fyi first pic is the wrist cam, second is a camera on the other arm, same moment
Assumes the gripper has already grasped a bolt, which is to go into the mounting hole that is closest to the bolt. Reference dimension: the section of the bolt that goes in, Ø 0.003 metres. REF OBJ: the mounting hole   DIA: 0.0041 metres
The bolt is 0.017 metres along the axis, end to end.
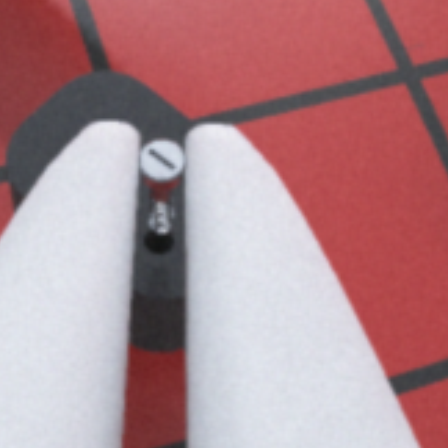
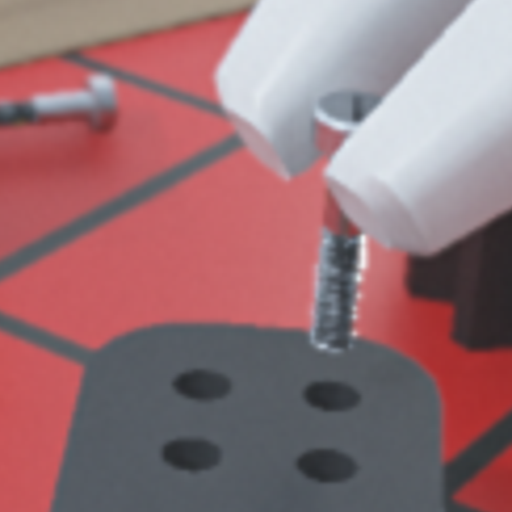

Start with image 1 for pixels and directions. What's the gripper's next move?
It's lined up and straight, so push it straight in.
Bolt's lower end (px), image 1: (160, 223)
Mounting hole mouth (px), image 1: (159, 240)
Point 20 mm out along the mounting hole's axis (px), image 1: (165, 170)
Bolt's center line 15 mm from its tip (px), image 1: (161, 169)
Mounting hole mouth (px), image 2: (331, 396)
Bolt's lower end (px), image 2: (331, 340)
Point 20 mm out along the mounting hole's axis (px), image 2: (356, 130)
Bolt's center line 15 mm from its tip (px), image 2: (354, 141)
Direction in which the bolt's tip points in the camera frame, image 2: [-0.11, 0.82, 0.57]
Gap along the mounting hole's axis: 4.5 mm
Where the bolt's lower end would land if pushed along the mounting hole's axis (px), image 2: (326, 397)
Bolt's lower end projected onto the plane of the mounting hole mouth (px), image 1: (159, 237)
